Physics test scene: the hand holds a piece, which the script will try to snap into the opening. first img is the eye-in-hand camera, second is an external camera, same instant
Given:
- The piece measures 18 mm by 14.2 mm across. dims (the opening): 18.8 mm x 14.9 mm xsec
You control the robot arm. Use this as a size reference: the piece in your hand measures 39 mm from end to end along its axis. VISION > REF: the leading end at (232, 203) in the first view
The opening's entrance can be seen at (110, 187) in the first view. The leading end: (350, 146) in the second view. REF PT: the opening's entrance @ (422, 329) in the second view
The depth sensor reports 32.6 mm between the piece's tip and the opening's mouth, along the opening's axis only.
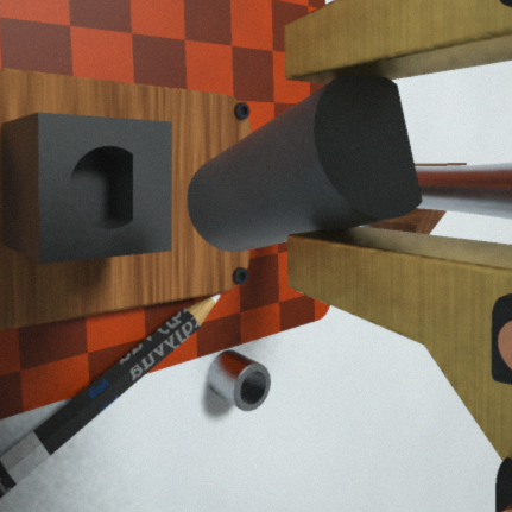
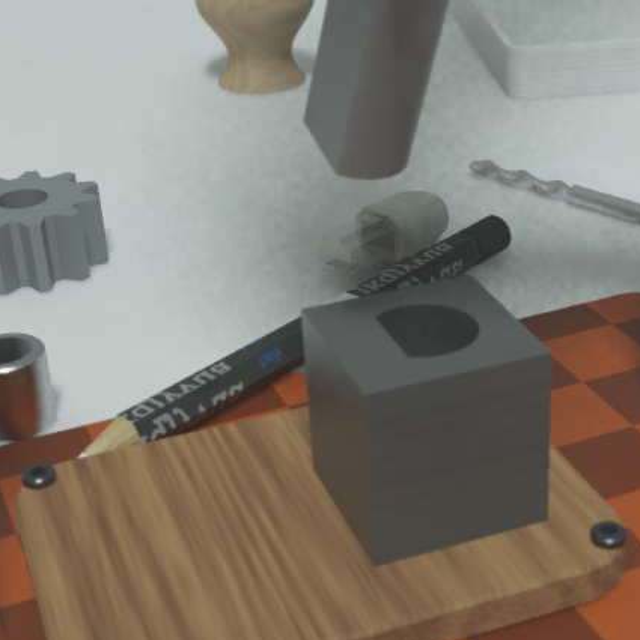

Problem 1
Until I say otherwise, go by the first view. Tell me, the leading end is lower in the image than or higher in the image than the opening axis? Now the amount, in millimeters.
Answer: 0.9 mm lower
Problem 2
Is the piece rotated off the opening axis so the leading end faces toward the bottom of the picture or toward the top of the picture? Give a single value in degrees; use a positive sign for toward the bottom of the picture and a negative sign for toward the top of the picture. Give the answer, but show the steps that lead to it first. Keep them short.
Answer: Leading end at (232, 203)
30 mm back along its center line: (330, 162)
If it were straight, that would be at (362, 216)
The difference has a component of 50.0 px toward the top of the picture
At about 7.4 px/mm, that's 50.0 / 7.4 = 6.8 mm
Its tail end leans asin(6.8 / 30) = 13° that way, so its leading end points toward the bottom of the picture
So: 13
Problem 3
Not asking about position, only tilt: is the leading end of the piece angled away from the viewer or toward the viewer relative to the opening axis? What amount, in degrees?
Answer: 11 degrees away
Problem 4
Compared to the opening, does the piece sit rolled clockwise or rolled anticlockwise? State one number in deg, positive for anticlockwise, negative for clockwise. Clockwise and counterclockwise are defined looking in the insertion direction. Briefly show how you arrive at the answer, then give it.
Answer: Across its leading end, its midline runs from (225, 156) to (239, 251)
Matched to the opening, that would run from (226, 156) to (238, 251)
So it's rolled about 2° anticlockwise
So: 2
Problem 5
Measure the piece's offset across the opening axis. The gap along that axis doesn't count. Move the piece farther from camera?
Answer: No
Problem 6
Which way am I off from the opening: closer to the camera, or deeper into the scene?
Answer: Deeper into the scene.
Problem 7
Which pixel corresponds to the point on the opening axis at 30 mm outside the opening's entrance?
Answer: (178, 193)
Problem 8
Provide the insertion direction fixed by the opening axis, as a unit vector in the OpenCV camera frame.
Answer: [-0.59, -0.04, 0.81]
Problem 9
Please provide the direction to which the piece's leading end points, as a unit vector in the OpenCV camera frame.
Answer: [-0.43, 0.21, 0.88]
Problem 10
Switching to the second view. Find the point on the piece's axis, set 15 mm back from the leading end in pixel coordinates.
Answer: (370, 58)
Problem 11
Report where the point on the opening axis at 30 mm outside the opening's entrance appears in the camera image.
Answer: (417, 157)
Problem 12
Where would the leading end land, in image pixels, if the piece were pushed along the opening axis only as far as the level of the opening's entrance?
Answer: (361, 336)
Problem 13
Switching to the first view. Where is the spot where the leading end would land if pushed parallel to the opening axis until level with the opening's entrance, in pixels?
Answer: (150, 195)
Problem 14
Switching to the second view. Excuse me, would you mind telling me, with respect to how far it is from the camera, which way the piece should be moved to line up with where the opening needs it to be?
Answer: Farther from the camera
